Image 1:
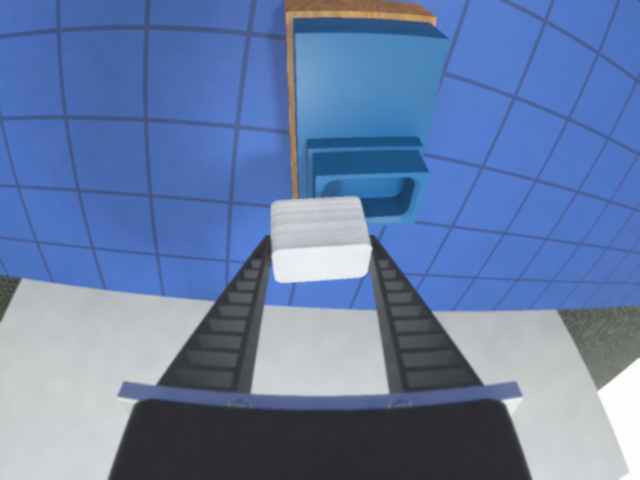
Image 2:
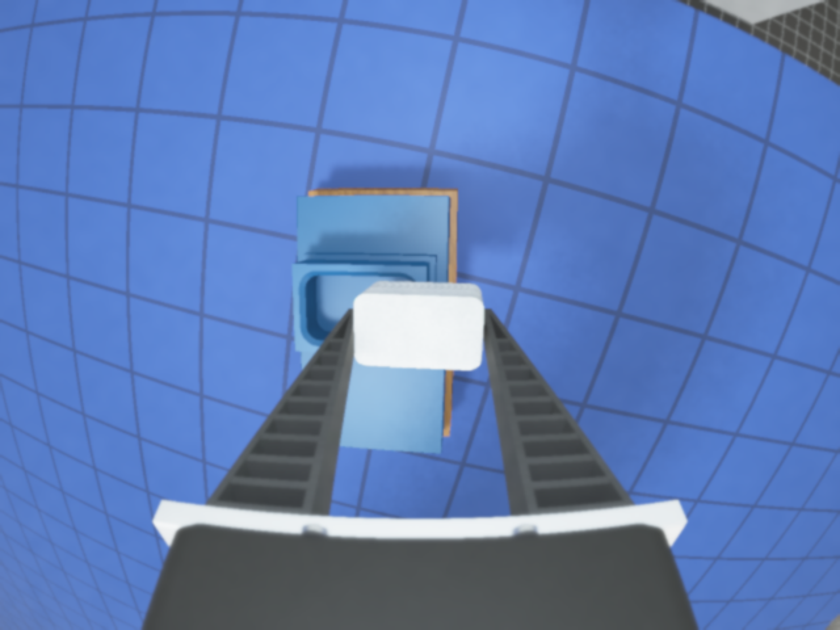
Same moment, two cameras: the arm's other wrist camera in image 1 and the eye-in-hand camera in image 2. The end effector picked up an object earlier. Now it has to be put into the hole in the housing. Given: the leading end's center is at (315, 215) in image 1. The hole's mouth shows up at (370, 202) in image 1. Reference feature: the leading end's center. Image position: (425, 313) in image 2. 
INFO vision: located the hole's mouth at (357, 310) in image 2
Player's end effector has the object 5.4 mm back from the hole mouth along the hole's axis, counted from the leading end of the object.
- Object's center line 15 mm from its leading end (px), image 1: (319, 243)
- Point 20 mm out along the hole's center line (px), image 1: (379, 236)
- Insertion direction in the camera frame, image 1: [-0.10, -0.77, 0.63]
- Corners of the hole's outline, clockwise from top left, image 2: (303, 275), (414, 278), (413, 346), (305, 340)
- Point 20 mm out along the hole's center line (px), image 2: (343, 323)
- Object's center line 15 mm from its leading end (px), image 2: (421, 323)
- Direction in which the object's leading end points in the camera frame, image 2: [0.10, -0.21, 0.97]
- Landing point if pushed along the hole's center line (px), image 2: (426, 310)
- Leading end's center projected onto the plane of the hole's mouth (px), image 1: (314, 206)
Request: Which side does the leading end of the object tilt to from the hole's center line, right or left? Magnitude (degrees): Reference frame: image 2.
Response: 0°
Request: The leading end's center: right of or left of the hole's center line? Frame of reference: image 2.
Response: Right
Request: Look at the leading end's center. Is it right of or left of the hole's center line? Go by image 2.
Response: Right
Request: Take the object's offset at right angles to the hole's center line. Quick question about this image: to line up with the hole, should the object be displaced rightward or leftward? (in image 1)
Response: It should be displaced rightward.
